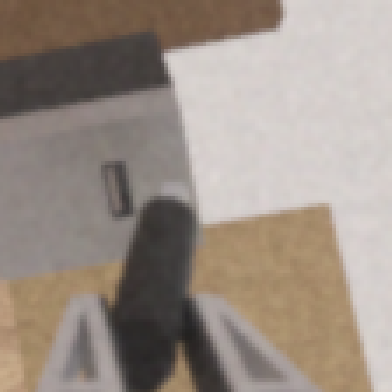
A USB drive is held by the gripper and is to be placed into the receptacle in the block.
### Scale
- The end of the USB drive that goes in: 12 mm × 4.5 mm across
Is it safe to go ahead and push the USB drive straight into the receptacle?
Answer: No. Swing the USB drive's rear end 12 deg to the right, pivoting on its tip. Twist it 13 deg anticlockwise, as seen from its rear end. Move the USB drive 9.3 mm to the left and 2.6 mm away from the viewer. Then guide it straight in.
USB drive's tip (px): (173, 211)
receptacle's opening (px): (118, 190)
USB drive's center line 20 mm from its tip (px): (161, 264)
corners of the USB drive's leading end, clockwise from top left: (162, 180), (188, 183), (184, 242), (159, 239)
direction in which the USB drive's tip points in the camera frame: [0.27, -0.34, 0.90]
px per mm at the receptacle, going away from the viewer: 4.6
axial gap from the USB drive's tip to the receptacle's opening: 20.2 mm
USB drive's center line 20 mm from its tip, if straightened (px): (186, 262)
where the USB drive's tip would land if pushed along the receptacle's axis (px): (162, 169)
